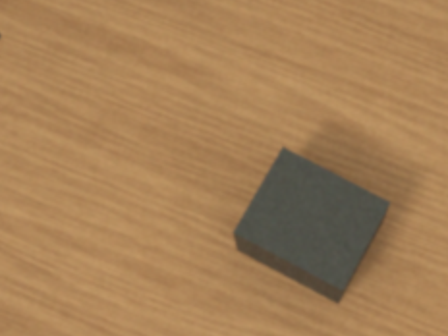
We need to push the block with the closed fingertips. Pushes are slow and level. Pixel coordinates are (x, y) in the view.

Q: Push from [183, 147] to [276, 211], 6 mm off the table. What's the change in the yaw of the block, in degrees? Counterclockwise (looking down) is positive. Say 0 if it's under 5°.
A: 0
